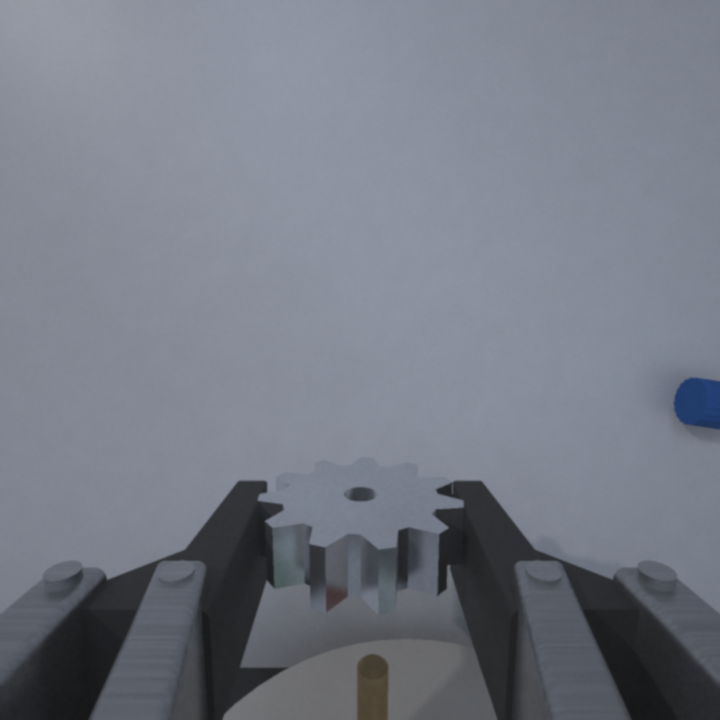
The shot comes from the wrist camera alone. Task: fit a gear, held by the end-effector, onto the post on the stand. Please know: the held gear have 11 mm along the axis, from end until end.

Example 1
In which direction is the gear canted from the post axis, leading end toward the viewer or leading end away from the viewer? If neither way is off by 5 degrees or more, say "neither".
neither
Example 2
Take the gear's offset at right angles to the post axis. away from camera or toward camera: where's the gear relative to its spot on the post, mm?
away from camera, 9.8 mm
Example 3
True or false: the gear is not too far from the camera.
False
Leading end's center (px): (360, 548)
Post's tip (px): (372, 662)
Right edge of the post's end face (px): (383, 662)
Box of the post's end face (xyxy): [362, 654, 383, 670]
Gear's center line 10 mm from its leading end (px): (360, 500)
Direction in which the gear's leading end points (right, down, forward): [0.00, 0.99, 0.17]
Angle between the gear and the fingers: 90.0 degrees
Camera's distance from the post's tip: 10.6 cm
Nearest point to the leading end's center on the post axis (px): (373, 578)
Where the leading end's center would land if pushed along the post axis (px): (360, 624)
